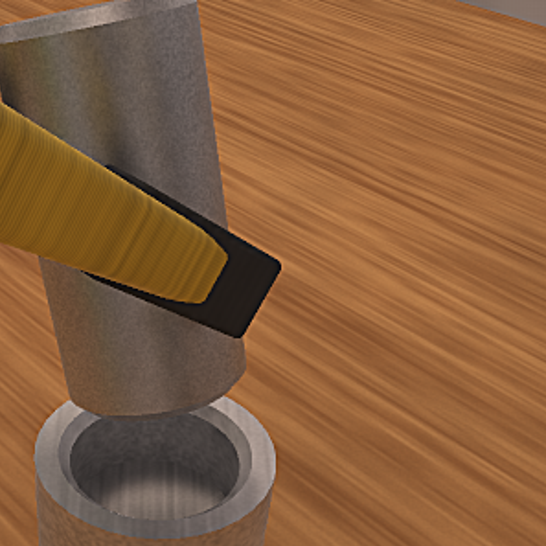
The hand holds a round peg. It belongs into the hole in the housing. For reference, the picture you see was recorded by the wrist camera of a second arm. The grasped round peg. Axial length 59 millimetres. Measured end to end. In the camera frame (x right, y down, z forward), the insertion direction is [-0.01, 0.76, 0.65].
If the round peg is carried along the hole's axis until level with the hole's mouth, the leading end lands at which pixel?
(155, 451)
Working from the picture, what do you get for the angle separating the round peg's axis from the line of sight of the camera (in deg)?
67
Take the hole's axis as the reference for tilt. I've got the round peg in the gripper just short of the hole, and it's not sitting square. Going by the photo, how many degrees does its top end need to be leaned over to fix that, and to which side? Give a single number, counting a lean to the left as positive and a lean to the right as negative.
-13°
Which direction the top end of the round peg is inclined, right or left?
It is inclined to the left.
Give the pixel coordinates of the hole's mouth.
(155, 451)
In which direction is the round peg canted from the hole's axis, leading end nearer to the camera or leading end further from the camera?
Nearer
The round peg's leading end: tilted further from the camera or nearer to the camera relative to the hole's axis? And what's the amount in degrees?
14° nearer
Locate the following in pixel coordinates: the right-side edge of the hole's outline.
(240, 456)
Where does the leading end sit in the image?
(158, 386)
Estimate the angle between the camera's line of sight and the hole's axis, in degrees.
49
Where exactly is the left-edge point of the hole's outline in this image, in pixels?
(70, 446)
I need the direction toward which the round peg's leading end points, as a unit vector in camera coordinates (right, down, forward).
[0.19, 0.89, 0.43]
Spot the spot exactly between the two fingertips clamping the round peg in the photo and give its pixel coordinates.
(145, 235)
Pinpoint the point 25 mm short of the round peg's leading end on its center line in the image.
(132, 241)
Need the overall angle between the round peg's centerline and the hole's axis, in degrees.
19
